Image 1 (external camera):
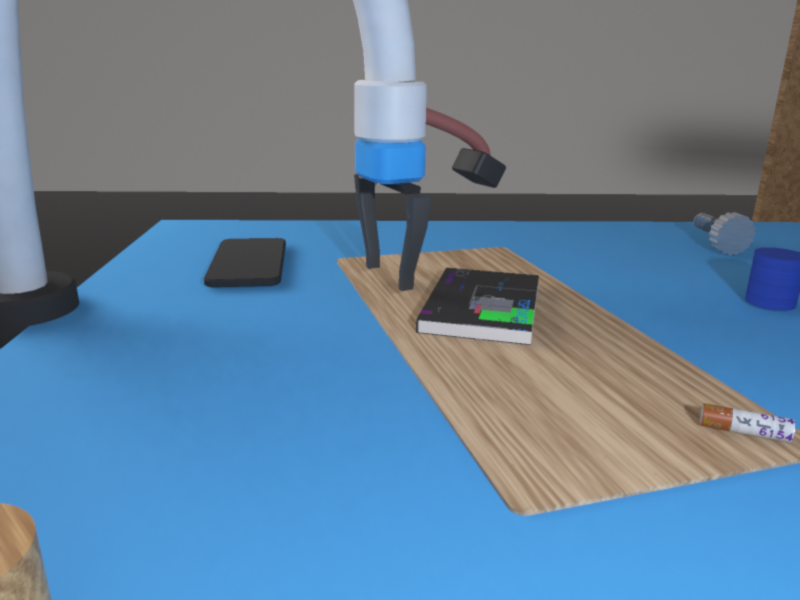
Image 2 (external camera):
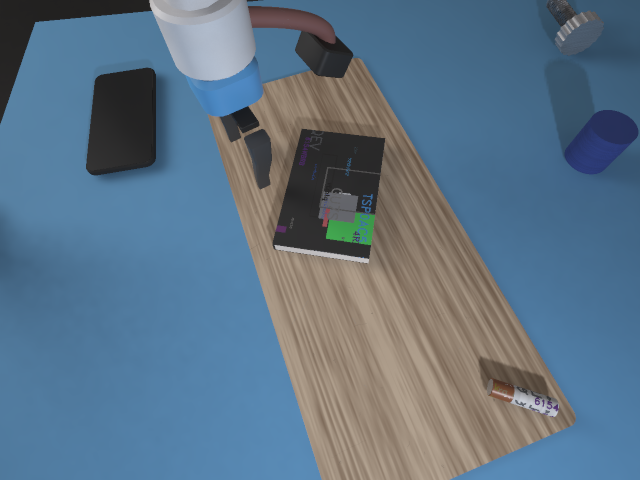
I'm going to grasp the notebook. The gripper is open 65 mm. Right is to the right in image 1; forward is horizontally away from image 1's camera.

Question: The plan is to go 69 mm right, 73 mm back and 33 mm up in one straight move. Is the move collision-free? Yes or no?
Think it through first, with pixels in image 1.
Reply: Path of the gripper's tip: (388, 277) to (470, 269)
Height above the table: 14 mm to 47 mm
Nothing is in the way.
Answer: Yes
